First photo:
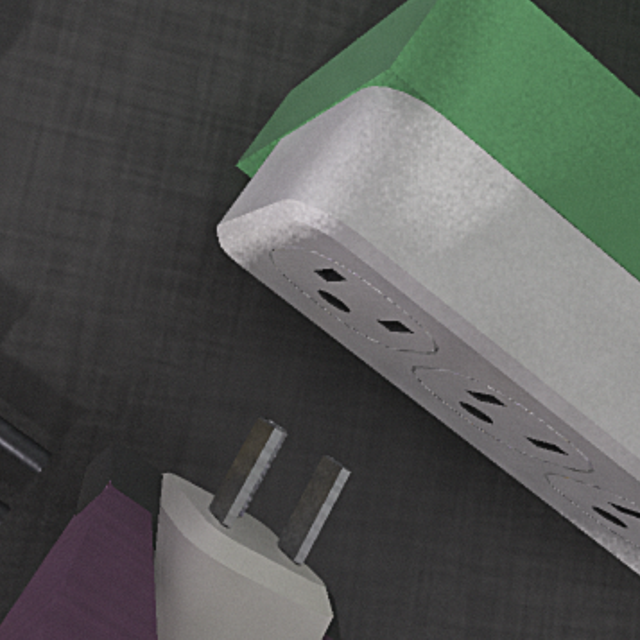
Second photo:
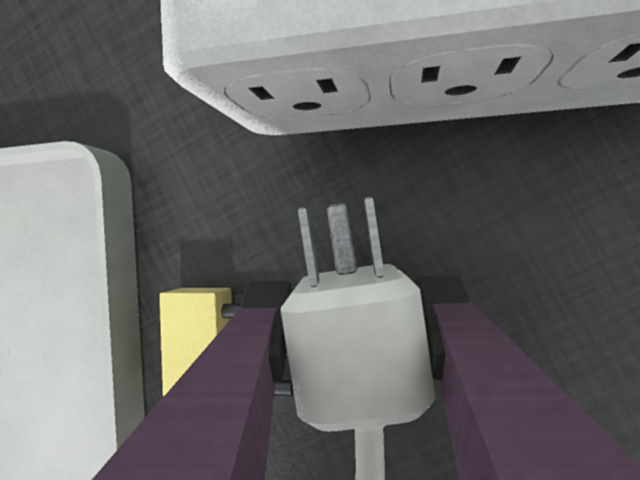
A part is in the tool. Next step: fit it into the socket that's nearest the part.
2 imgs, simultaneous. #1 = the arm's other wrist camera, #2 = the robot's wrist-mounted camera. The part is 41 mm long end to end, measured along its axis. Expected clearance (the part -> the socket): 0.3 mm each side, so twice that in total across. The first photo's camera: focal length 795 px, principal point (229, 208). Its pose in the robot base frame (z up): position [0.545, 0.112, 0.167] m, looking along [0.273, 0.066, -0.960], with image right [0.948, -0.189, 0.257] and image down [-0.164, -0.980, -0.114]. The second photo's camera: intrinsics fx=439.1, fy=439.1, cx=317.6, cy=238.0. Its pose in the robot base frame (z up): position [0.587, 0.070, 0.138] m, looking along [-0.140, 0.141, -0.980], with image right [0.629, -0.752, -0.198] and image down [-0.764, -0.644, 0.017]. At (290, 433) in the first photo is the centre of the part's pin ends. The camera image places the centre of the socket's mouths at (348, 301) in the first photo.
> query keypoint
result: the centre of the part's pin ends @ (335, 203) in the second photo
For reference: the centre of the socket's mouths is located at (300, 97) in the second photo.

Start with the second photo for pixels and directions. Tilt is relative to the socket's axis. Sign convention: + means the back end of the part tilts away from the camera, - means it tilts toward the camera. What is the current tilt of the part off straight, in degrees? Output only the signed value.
+2
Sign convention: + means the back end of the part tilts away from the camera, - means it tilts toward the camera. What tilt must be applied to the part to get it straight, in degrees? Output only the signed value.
-2
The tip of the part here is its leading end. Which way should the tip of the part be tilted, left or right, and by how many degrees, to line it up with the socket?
Right, 6 degrees
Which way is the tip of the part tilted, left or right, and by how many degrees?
Left, 6 degrees
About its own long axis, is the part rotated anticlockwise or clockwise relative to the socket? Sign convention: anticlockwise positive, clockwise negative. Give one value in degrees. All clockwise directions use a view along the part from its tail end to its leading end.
-7
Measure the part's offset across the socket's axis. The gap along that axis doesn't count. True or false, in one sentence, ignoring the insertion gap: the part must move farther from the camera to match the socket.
False, it must not move farther from the camera.
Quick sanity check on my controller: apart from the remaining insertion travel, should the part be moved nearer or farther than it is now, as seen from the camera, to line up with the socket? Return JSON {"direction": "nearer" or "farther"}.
{"direction": "nearer"}
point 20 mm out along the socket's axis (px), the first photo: (276, 410)
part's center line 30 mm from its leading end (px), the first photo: (191, 616)
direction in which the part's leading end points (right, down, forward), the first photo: [0.50, -0.85, 0.18]
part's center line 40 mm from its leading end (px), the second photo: (364, 392)
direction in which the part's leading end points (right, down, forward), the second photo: [-0.15, -0.99, -0.04]
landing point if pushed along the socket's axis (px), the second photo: (331, 101)
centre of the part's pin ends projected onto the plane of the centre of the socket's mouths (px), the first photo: (363, 321)
